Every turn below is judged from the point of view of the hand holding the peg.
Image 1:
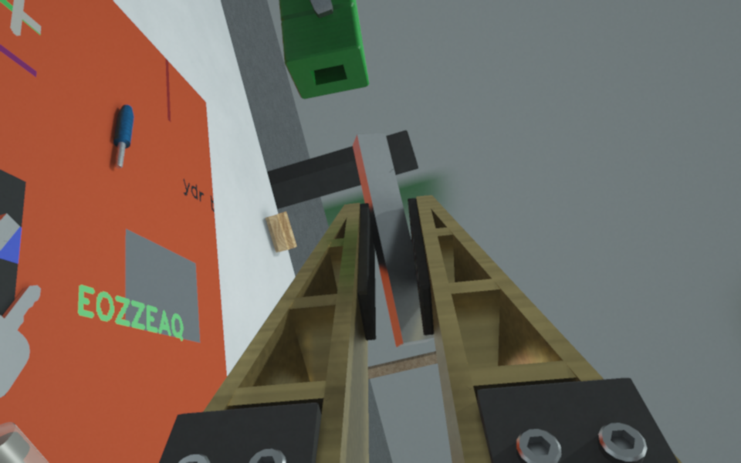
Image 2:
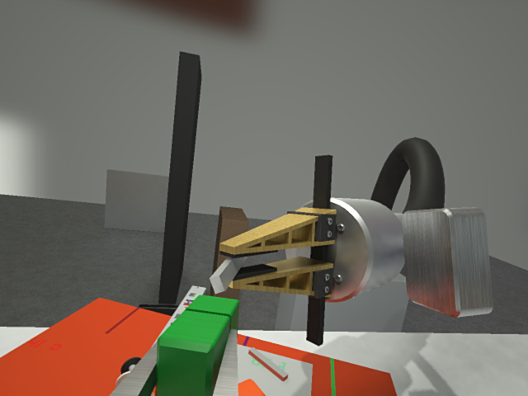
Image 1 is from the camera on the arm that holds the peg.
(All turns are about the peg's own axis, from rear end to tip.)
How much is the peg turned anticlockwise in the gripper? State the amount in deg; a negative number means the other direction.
-21

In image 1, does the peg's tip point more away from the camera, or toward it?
Away
